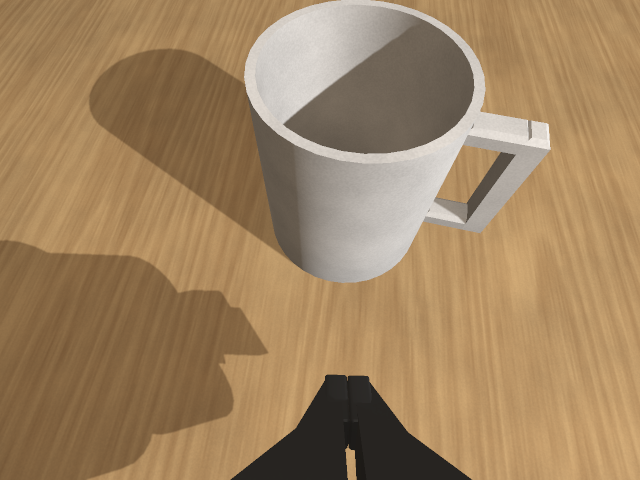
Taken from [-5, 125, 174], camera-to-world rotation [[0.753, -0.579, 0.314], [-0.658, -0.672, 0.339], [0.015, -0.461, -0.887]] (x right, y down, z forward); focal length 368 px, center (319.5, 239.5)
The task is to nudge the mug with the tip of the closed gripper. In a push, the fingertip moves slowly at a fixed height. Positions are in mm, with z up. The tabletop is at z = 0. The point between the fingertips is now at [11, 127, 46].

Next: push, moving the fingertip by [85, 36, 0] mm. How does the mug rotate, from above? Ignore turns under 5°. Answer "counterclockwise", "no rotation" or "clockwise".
counterclockwise

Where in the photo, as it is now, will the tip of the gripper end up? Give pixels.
[433, 181]

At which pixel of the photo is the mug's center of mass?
[363, 173]

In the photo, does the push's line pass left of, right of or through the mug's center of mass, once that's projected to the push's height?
Right of it
